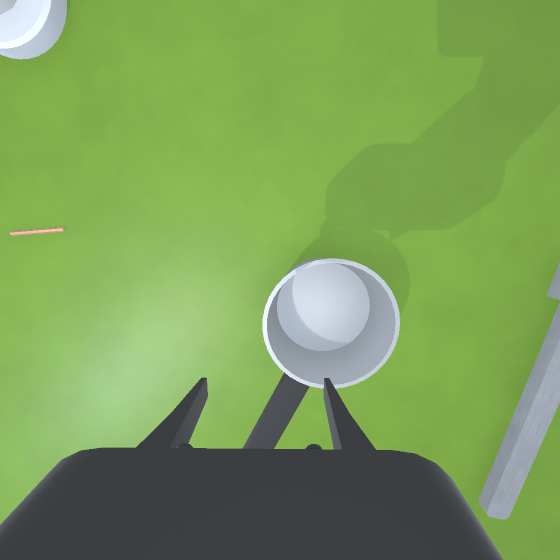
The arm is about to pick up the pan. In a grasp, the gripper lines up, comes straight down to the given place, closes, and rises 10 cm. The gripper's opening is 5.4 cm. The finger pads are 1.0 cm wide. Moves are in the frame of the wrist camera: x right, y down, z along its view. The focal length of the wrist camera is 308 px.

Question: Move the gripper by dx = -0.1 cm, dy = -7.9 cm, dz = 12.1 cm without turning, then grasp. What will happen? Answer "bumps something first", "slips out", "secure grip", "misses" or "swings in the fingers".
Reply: misses

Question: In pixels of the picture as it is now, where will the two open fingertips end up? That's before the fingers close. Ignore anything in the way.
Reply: [239, 246] and [302, 245]
